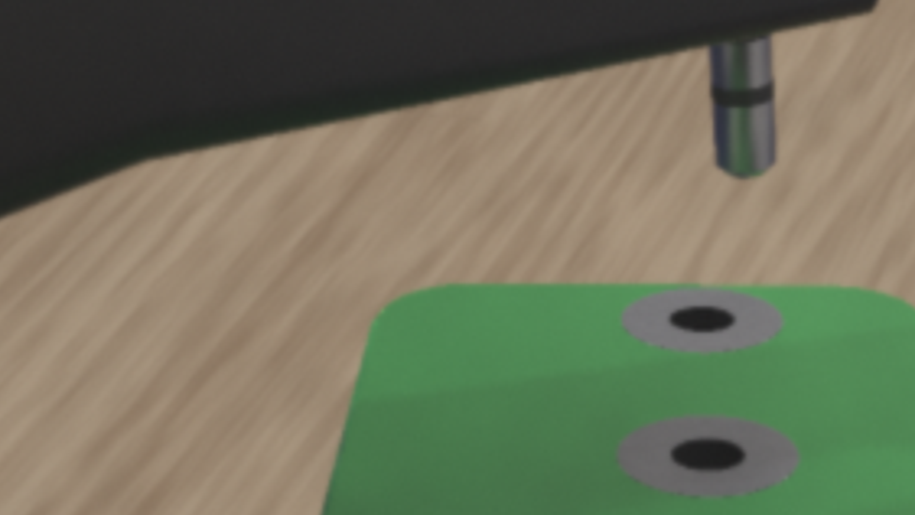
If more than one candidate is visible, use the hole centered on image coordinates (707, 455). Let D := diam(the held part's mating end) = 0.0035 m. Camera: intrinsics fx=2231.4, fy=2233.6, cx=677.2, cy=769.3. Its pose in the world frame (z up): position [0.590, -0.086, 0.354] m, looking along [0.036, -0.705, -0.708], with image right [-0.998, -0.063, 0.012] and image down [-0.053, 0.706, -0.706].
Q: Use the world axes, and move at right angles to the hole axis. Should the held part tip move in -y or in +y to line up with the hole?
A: +y
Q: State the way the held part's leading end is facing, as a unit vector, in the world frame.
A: [-0.09, 0.15, -0.98]
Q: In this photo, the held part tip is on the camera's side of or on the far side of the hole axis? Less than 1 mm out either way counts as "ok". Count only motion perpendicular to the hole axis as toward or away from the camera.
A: far side
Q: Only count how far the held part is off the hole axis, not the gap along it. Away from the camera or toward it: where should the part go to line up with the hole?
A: Toward it
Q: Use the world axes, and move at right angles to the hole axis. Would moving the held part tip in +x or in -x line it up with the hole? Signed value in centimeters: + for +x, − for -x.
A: 0.13
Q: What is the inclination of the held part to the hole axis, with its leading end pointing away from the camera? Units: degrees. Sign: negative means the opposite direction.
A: 1.8
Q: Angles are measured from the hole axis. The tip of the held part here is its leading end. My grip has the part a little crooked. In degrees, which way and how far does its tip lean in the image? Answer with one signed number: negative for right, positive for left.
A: -4.4°
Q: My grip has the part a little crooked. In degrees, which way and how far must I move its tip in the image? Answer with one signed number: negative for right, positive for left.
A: 4.4°
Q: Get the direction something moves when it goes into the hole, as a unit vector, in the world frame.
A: [-0.01, 0.19, -0.98]
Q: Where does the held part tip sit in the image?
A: [746, 170]
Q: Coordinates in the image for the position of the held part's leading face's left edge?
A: [724, 171]
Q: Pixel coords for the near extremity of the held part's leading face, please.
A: [746, 178]
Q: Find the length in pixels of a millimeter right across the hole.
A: 18.4
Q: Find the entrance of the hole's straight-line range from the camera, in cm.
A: 12.2 cm
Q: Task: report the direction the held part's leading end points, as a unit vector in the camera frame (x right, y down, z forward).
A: [0.07, 0.81, 0.59]
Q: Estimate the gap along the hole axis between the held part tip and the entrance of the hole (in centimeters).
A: 1.13
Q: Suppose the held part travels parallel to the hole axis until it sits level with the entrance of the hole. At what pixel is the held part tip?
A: [741, 358]
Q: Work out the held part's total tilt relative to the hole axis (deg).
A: 4.7
